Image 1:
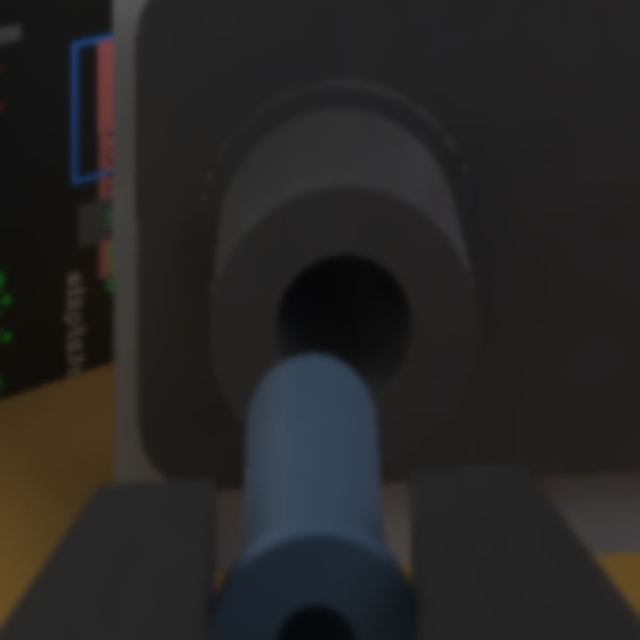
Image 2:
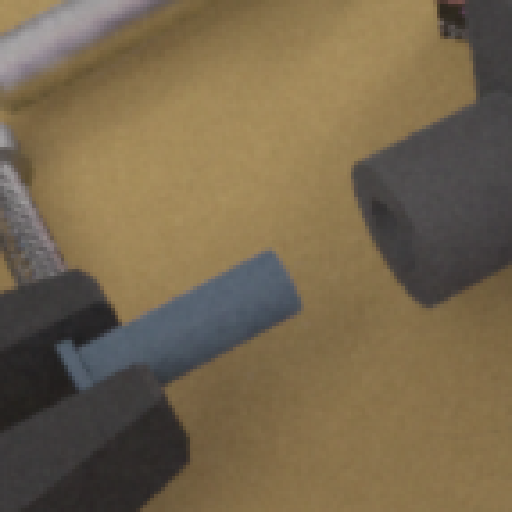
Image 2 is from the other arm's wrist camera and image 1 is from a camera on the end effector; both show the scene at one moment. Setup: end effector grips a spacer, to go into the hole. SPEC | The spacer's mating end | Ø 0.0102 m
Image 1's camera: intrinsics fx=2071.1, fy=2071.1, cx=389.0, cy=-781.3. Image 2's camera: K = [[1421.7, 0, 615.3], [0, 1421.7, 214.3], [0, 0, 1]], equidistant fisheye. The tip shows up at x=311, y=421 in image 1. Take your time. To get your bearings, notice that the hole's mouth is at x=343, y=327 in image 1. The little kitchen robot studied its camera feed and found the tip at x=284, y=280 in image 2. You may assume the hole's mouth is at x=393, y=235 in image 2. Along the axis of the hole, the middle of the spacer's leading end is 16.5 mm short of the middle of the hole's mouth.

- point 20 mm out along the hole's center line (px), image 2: x=271, y=300

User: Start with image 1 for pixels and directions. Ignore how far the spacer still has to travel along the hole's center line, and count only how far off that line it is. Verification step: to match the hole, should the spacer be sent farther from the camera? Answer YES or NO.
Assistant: NO

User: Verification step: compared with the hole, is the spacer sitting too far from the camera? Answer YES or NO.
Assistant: YES
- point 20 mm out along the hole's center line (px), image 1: x=349, y=427
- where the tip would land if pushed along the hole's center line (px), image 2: x=383, y=227
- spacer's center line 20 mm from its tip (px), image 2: x=161, y=346
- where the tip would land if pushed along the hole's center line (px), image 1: x=310, y=339
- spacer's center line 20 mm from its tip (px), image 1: x=313, y=546

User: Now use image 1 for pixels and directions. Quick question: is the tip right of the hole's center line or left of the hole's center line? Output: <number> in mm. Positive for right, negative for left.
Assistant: -3
